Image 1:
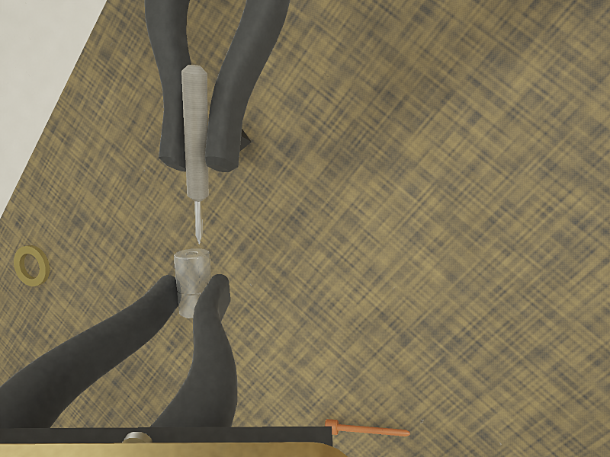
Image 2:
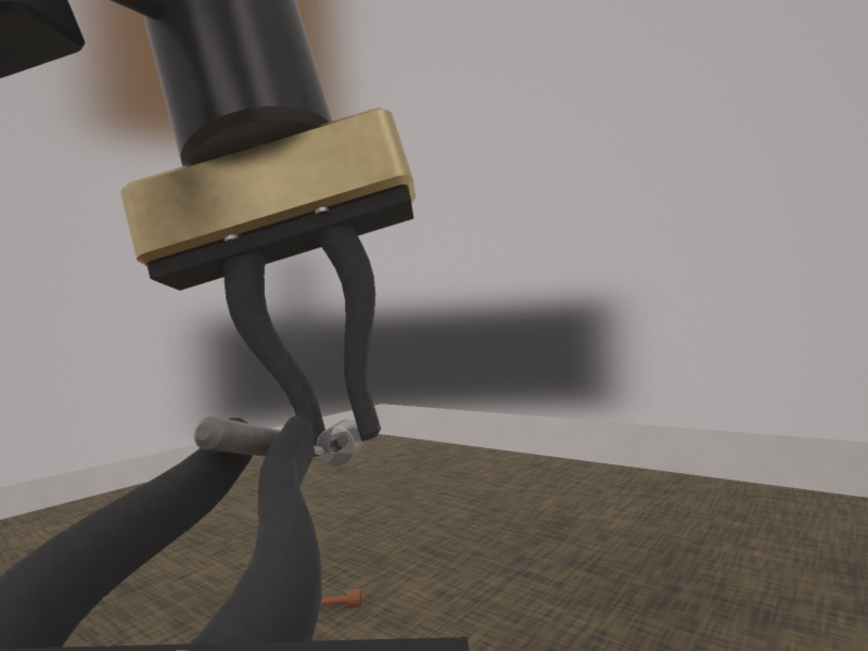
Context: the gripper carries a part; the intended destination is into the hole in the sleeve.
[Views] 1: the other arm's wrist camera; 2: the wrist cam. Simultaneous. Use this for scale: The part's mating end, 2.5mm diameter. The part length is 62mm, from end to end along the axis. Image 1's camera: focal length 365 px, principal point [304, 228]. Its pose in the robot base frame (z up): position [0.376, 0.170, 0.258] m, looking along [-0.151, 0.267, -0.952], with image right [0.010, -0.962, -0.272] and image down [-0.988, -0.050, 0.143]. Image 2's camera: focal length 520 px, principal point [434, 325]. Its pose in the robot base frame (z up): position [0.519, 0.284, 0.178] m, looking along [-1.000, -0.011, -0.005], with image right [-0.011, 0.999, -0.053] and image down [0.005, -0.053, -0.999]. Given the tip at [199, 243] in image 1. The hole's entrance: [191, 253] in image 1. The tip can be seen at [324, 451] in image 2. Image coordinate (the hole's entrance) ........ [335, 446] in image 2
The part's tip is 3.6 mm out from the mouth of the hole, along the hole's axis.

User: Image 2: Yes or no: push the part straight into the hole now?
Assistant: No. Swing the part's tail end 12 degrees right and 13 degrees down in the image, pivoting on its tip. Shift the part 2.9 mm right and 1.1 mm up in the image. Then slide it straight in.
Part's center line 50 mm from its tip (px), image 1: [195, 107]
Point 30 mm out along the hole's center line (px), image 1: [185, 173]
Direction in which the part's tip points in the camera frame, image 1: [-0.12, 0.86, 0.49]
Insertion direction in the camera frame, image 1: [0.01, 0.97, 0.22]
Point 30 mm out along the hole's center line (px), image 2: [313, 463]
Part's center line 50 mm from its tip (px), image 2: [235, 437]
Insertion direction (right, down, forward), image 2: [0.02, 0.07, 1.00]
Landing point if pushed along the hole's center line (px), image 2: [326, 449]
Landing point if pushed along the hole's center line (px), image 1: [200, 252]
